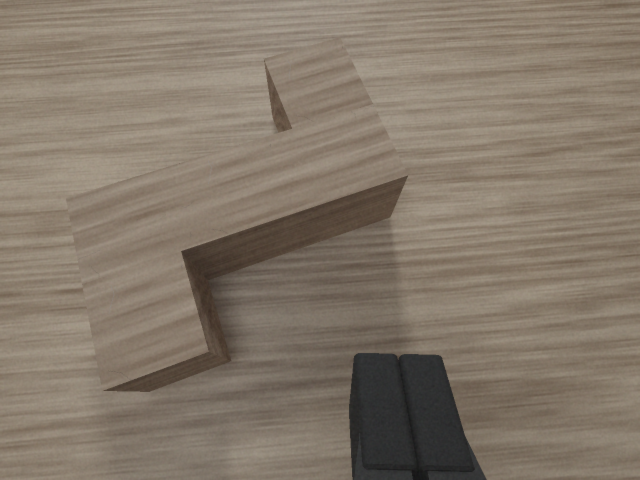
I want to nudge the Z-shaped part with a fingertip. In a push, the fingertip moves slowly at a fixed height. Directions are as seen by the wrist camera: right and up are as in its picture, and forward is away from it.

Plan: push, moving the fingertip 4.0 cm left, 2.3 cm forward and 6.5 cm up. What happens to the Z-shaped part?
It slides, and turns counterclockwise by about 30° (seen from above).
